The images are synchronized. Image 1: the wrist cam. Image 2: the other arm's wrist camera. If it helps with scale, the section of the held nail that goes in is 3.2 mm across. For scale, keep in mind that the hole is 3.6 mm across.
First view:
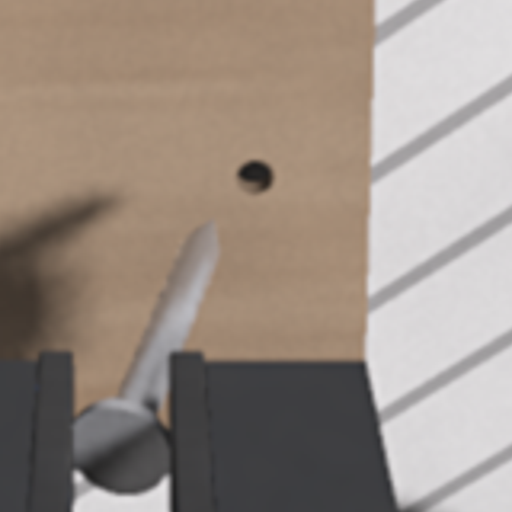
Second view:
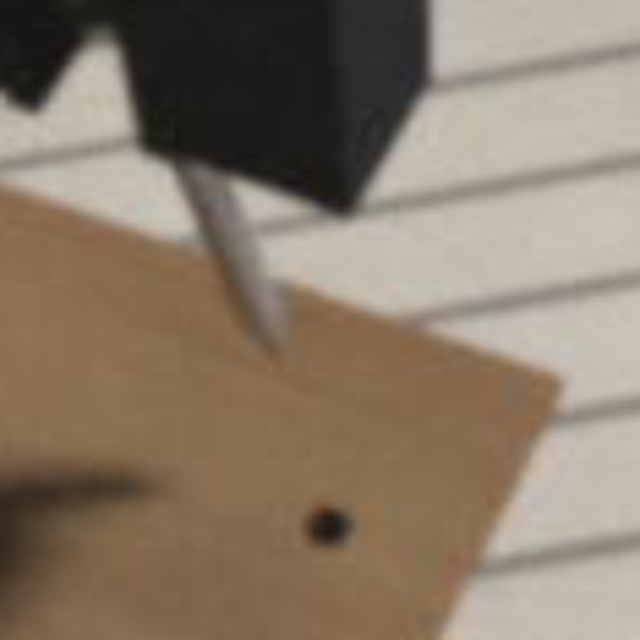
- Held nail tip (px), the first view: (211, 221)
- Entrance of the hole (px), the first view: (255, 177)
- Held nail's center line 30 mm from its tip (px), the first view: (125, 435)
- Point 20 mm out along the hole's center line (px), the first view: (273, 292)
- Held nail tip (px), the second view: (278, 359)
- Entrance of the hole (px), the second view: (327, 526)
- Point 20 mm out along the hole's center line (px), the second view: (317, 364)
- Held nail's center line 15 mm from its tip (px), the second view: (213, 201)
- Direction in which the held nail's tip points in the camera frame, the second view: [0.29, 0.52, 0.80]
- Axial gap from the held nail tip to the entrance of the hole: 13.8 mm
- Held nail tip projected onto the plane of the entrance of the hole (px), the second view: (288, 469)
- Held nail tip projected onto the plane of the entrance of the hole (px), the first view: (204, 146)
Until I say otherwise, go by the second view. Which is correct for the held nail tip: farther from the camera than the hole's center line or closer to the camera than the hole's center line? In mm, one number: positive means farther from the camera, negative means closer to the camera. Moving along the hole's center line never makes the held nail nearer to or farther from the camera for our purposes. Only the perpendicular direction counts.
+5.1
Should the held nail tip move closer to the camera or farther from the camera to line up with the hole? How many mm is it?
Closer, 5.1 mm
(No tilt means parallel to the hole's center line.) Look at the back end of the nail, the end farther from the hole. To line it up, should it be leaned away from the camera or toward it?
Toward it
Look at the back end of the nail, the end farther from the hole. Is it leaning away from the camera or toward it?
Away
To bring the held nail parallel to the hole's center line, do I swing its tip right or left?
Left
